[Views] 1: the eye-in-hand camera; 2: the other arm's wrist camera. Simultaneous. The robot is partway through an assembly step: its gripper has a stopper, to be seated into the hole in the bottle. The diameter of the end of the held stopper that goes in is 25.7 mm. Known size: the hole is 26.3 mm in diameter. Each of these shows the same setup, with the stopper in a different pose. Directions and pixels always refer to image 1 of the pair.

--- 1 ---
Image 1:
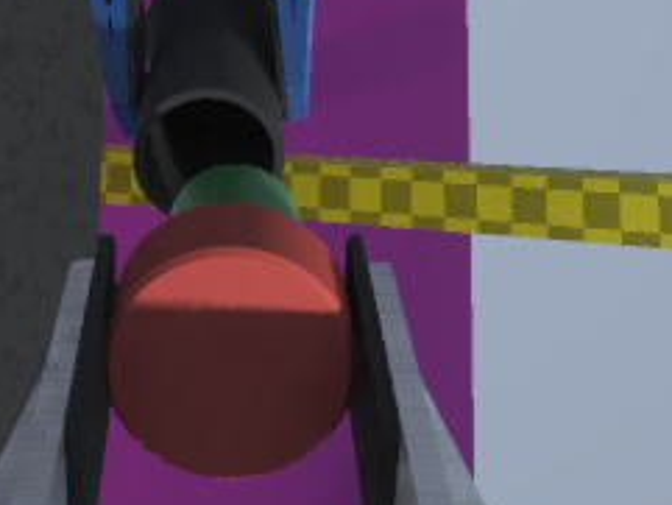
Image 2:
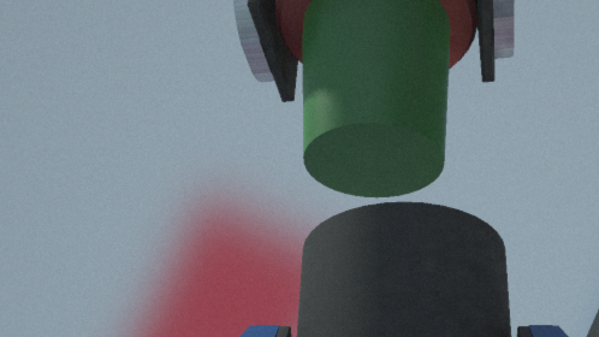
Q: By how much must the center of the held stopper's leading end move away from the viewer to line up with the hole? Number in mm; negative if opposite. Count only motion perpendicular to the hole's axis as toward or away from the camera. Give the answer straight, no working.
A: -2.3
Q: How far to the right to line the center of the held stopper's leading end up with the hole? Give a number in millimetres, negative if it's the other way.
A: -5.3
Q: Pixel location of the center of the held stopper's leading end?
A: (234, 224)
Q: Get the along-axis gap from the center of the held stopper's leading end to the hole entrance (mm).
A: 19.4

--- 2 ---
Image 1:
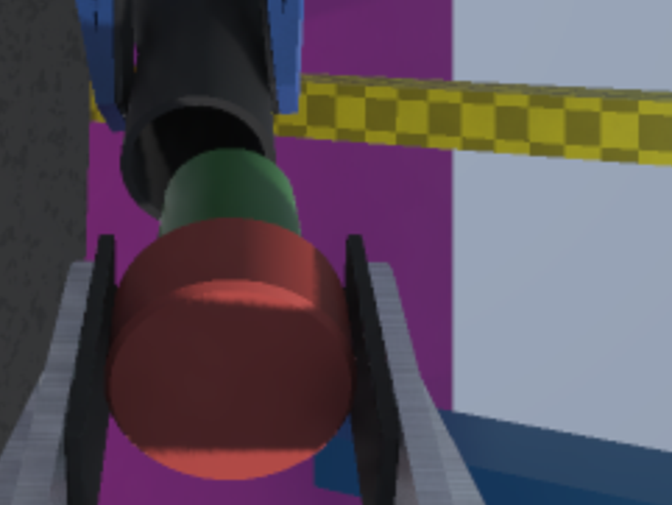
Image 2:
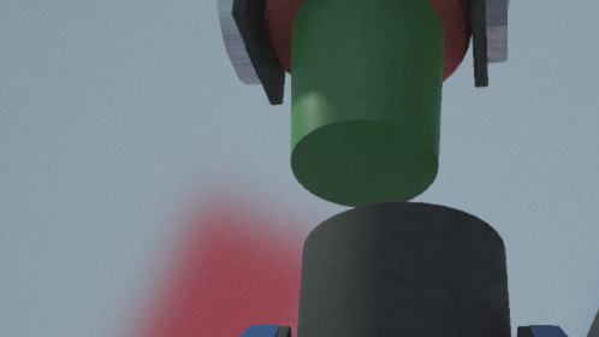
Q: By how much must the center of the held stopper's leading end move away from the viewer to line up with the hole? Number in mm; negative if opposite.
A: +2.1
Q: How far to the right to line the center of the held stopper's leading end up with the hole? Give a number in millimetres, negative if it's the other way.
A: -6.0
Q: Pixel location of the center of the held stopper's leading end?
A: (229, 204)
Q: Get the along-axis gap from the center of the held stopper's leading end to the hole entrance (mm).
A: 15.4
